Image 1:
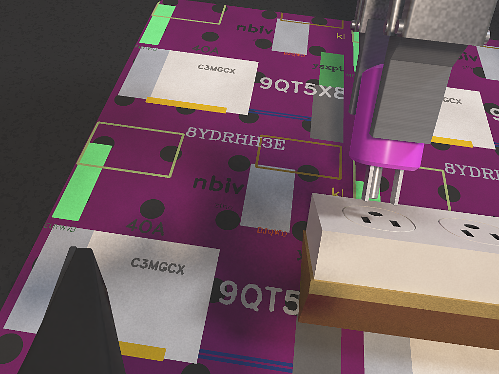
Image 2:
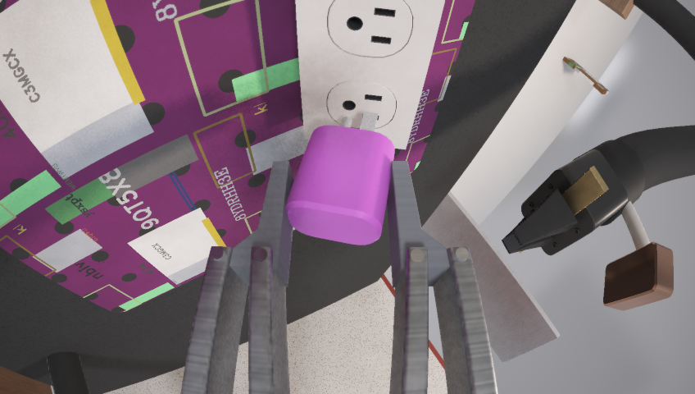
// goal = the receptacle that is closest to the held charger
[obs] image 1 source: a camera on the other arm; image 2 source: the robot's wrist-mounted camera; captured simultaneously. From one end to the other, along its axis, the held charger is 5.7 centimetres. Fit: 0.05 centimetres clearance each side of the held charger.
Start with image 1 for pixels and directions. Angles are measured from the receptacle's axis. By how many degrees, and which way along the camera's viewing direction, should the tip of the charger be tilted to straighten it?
6° away from the camera
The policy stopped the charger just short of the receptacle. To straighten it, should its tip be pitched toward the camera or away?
Its tip should be pitched away from the camera.
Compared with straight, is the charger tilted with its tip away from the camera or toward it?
It's tilted with its tip toward the camera.
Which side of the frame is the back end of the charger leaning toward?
Left
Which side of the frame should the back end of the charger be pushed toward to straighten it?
Right
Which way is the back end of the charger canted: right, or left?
It's canted left.
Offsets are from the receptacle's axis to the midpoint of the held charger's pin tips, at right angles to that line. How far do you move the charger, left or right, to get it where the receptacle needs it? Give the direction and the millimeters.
2.4 mm right
